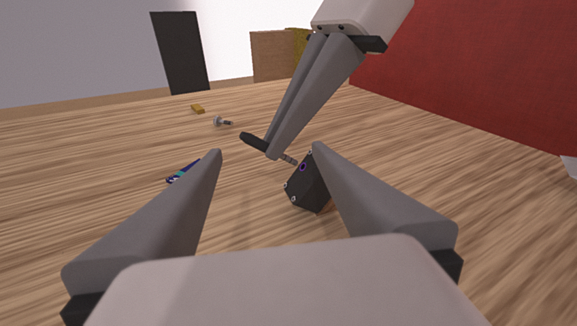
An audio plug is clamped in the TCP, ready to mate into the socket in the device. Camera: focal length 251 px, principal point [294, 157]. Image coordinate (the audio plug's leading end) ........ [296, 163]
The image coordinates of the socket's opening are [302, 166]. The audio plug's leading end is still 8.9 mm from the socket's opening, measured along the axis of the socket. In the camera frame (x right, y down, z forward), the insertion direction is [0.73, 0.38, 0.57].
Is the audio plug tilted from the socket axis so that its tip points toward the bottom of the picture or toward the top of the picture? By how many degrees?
0°
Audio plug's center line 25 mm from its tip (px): [277, 153]
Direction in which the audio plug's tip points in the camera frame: [0.73, 0.39, 0.57]
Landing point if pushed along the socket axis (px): [302, 166]
